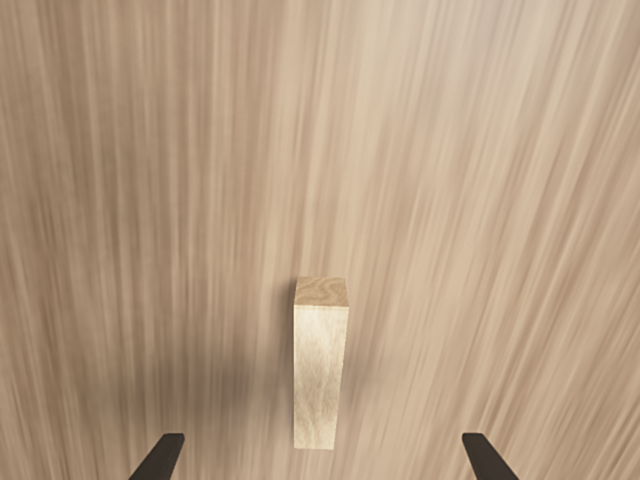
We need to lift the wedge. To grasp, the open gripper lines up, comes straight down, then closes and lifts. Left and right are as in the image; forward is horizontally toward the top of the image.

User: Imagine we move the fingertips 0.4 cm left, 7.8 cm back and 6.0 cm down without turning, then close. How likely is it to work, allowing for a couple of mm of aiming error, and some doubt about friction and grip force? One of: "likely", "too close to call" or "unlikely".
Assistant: unlikely
